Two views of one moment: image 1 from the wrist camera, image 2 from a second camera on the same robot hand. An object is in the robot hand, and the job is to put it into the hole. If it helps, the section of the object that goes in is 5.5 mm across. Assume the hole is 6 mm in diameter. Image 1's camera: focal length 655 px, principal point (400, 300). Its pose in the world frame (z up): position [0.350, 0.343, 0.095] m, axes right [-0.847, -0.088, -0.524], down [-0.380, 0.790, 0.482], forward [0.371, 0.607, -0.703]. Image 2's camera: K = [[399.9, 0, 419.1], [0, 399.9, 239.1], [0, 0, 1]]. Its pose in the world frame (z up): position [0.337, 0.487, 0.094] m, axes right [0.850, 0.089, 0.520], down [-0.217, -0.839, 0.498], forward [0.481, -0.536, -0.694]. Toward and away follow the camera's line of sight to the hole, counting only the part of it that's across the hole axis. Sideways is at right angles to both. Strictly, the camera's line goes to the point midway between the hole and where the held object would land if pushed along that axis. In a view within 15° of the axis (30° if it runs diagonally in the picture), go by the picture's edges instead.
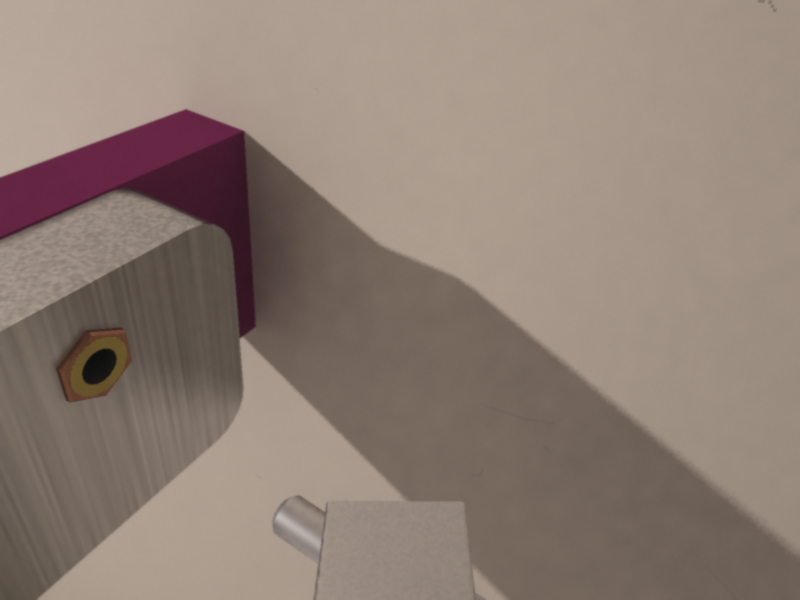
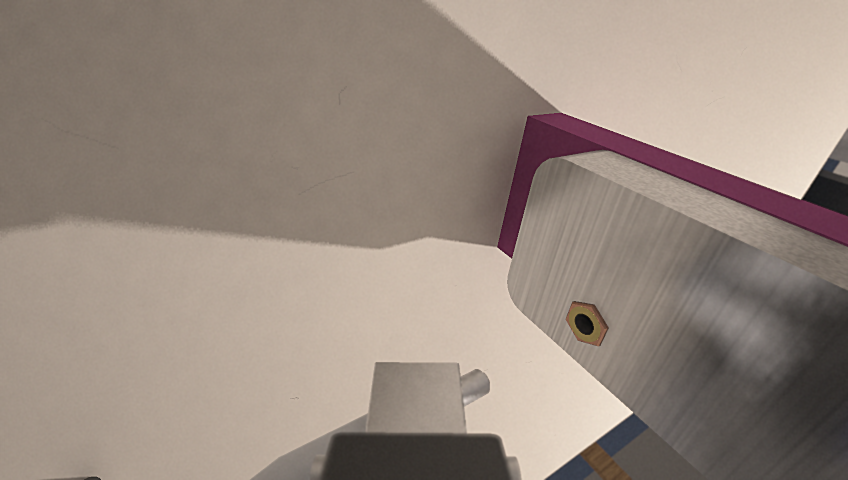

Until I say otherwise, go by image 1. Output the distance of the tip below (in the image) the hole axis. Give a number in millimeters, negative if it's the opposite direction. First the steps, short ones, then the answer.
Tip at (282, 511), hole at (99, 366)
Gap along the axis ≈ 37.1 mm
Pushed straight in, it lands at (87, 386)
Its miss has a component of 23.5 px down in the image
Scale that way ≈ 7.13 px/mm
Offset = 23.5 / 7.13 = 3.3 mm
Answer: 3.3

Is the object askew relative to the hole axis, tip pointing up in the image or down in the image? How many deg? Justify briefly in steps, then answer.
Tip at (282, 511)
10 mm back along its center line: (345, 553)
If it were straight, that would be at (346, 552)
The difference has a component of 1.9 px down in the image
At about 8.75 px/mm, that's 1.9 / 8.75 = 0.2 mm
Its tail end leans asin(0.2 / 10) = 1° that way, so its tip points up in the image
Answer: 1° up
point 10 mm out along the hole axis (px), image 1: (146, 395)
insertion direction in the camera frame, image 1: [-0.85, -0.38, 0.37]
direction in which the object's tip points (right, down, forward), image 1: [-0.83, -0.39, 0.39]
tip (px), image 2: (484, 379)
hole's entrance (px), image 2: (584, 324)
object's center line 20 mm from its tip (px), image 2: (404, 422)
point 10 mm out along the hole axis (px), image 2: (558, 336)
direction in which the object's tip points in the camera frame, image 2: [0.84, -0.23, 0.50]
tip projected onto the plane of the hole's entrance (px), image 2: (594, 324)

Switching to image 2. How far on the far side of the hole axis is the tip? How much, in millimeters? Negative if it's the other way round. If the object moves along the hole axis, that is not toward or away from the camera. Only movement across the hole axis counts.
-3.1

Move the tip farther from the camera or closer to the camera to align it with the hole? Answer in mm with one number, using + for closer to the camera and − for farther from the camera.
-3.1

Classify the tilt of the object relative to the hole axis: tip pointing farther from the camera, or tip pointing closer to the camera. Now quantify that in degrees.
1° farther
